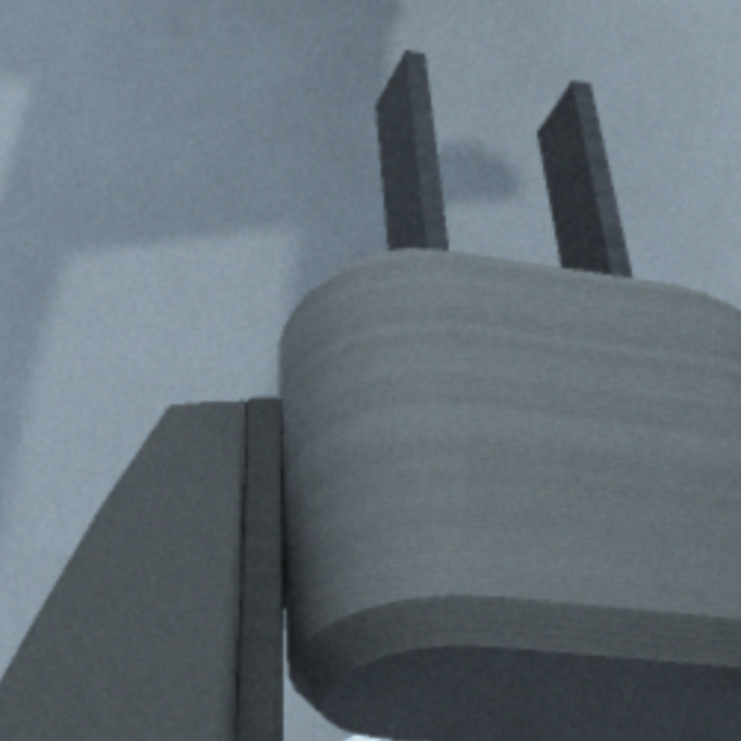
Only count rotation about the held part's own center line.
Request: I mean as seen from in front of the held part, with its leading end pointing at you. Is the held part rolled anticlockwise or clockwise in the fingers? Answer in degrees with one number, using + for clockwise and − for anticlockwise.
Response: -19
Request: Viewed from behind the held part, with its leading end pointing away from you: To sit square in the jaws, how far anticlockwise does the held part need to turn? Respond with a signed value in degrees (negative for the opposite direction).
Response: +19
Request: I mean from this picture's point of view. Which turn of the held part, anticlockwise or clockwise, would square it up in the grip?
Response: Anticlockwise
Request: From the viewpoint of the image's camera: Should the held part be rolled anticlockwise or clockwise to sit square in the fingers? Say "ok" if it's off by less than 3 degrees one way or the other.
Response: Anticlockwise
